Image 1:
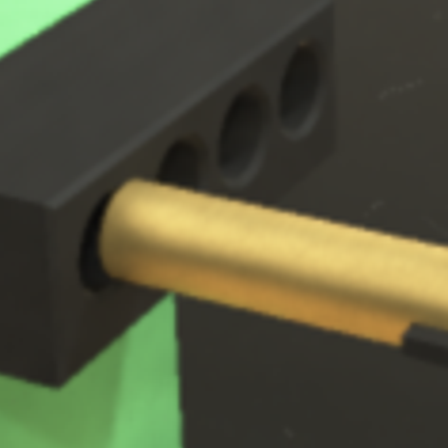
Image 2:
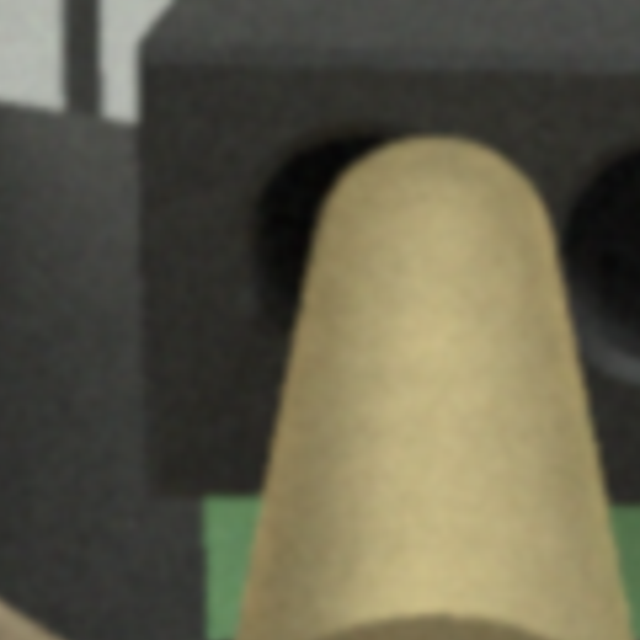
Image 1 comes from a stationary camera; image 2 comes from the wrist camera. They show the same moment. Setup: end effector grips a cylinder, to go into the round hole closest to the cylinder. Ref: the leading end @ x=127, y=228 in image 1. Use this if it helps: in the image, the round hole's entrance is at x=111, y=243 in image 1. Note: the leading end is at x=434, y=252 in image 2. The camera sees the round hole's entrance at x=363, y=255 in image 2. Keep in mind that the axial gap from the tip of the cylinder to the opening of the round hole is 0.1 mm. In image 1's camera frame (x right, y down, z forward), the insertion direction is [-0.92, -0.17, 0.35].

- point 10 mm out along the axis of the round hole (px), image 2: x=359, y=284
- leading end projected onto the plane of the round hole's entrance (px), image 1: x=127, y=228
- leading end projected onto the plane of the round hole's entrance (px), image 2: x=434, y=252

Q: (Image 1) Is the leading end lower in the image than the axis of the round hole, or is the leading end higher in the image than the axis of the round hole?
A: higher

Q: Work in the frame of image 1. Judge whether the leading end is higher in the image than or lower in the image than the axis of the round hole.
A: higher
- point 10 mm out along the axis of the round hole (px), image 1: x=145, y=251

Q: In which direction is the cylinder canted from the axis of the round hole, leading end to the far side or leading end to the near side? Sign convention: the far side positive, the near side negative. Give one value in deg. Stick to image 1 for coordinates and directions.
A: 0.0
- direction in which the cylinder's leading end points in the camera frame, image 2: [0.00, -0.22, 0.97]
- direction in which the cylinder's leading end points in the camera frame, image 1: [-0.92, -0.17, 0.35]

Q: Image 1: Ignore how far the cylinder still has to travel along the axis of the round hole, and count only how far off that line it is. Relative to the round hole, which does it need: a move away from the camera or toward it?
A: toward

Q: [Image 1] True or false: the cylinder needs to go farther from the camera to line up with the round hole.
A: False
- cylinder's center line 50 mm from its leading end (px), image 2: x=434, y=431
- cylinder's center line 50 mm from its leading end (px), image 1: x=299, y=268

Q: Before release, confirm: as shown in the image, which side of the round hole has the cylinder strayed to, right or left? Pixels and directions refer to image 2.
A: Right

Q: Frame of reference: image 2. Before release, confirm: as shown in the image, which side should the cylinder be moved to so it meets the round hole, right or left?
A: Left
